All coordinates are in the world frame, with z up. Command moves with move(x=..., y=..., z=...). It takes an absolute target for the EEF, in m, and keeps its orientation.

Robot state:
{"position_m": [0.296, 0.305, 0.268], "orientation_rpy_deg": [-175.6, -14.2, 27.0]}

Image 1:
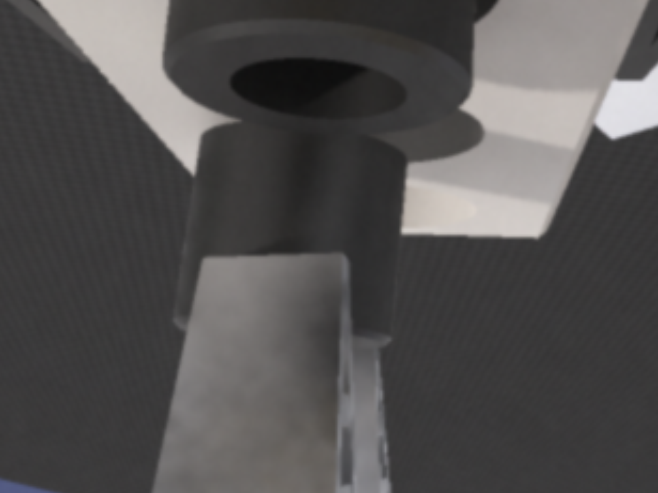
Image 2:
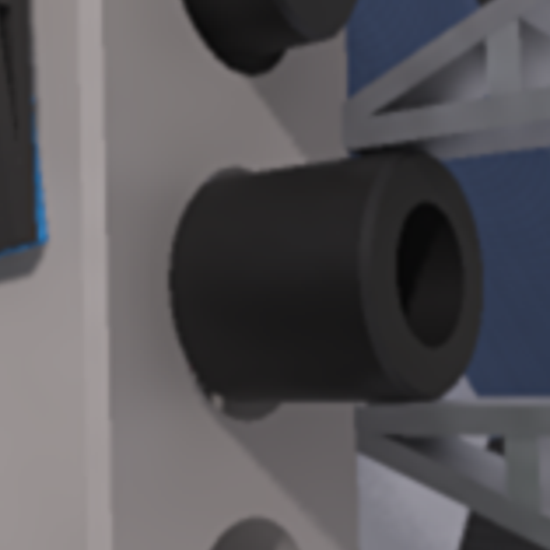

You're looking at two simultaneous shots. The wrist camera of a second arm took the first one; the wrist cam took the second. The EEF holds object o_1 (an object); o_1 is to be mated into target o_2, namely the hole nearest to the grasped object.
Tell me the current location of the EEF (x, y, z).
[0.296, 0.305, 0.268]
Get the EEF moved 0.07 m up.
move(x=0.296, y=0.305, z=0.338)
